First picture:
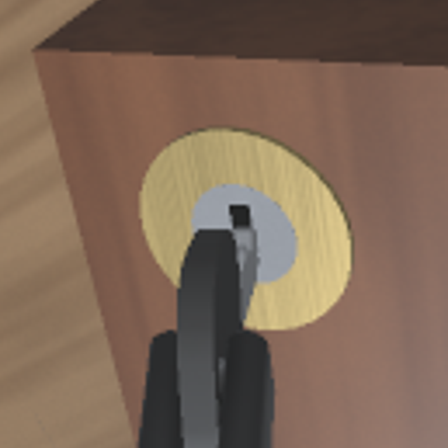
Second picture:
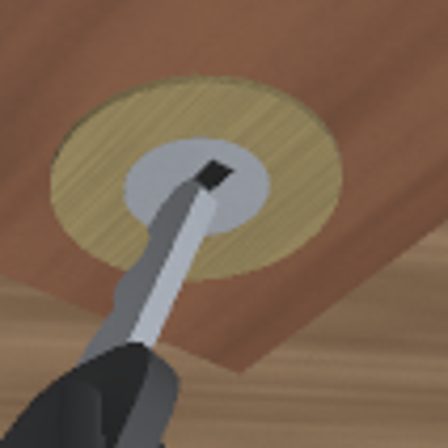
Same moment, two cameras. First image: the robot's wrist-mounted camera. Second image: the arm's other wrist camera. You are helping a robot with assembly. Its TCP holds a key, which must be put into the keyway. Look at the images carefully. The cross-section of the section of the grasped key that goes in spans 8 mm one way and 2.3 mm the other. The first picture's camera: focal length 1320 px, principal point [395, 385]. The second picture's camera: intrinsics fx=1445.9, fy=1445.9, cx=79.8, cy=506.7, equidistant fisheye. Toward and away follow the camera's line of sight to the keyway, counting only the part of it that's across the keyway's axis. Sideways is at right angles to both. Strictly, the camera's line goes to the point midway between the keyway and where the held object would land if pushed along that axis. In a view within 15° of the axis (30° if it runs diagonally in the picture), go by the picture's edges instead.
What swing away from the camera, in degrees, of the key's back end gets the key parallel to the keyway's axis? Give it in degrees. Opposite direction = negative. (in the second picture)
+4
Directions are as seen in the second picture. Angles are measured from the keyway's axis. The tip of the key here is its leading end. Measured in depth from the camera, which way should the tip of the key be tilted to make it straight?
Toward the camera
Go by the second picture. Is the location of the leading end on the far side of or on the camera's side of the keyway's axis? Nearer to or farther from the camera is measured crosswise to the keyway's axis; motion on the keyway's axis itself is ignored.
camera's side
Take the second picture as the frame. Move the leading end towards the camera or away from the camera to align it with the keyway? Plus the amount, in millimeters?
away, 0.8 mm
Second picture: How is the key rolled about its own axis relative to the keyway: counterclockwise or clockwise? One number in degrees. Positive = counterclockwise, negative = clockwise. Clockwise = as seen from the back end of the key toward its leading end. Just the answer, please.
-3
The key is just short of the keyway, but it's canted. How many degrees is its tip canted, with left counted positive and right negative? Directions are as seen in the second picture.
-22°
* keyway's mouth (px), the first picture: [244, 235]
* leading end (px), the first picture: [248, 241]
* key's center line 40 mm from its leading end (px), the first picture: [205, 375]
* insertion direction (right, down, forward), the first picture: [0.30, -0.58, 0.75]
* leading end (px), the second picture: [192, 189]
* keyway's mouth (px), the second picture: [196, 188]
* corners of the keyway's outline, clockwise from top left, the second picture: [158, 207], [212, 158], [235, 170], [180, 218]
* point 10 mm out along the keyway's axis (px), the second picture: [203, 269]
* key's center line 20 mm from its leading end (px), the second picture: [119, 344]
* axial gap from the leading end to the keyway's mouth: 0.8 mm
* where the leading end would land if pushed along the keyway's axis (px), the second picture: [192, 183]
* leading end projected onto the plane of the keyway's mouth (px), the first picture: [250, 238]
